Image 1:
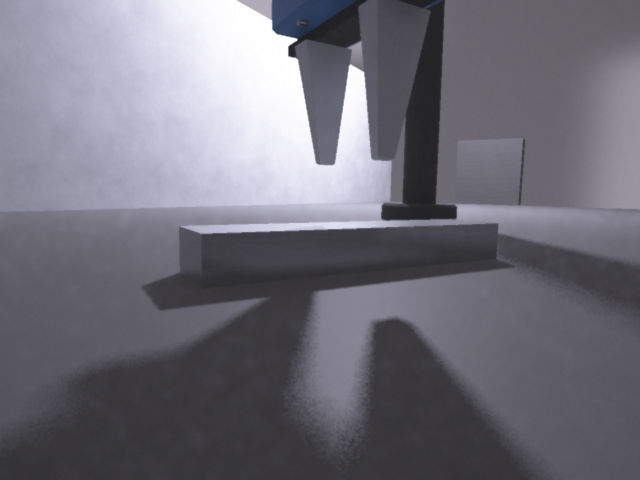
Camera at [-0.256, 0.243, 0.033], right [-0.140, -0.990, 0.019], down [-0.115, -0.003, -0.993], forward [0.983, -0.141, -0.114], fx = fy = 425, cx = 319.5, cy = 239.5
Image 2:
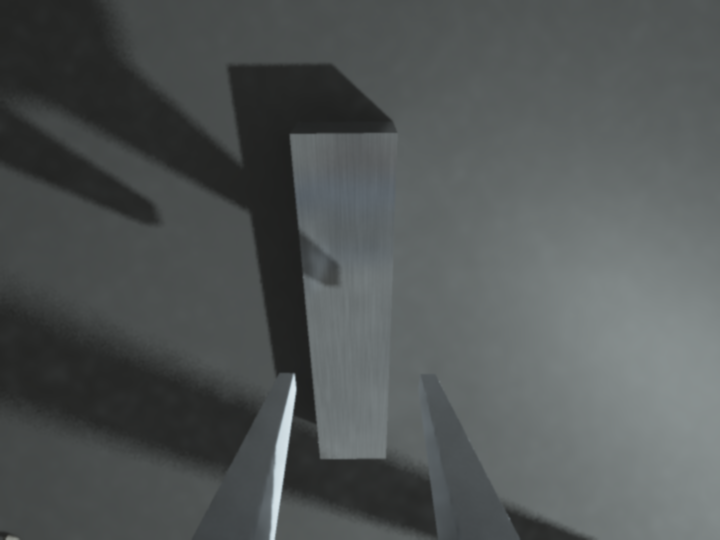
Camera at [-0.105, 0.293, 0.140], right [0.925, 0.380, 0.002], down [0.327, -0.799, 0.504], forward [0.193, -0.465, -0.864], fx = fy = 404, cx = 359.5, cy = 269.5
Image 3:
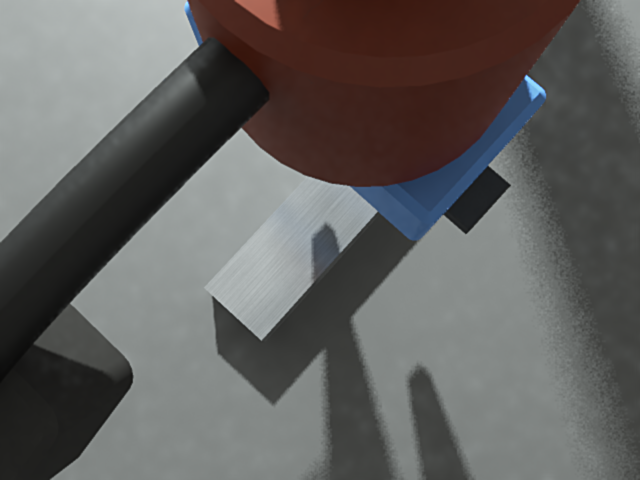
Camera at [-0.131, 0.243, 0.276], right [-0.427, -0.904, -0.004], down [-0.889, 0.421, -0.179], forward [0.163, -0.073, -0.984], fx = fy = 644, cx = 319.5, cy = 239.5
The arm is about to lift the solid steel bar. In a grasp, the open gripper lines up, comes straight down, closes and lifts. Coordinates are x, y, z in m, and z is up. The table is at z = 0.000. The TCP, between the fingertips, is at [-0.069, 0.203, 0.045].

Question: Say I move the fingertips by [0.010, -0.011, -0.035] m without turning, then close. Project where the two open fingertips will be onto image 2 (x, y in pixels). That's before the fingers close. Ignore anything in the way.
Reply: [321, 343] and [418, 343]

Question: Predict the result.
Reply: A finger hits the solid steel bar on the way in.

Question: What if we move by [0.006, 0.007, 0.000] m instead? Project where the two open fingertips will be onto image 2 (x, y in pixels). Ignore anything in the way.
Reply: [321, 371] and [447, 371]

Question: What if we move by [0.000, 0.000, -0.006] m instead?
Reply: [297, 366] and [416, 367]

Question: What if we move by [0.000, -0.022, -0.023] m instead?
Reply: [286, 375] and [386, 375]

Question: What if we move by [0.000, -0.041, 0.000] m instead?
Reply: [261, 455] and [369, 455]

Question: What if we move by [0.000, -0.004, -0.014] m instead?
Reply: [297, 358] and [409, 359]

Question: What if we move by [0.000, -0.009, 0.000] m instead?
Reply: [286, 399] and [406, 400]
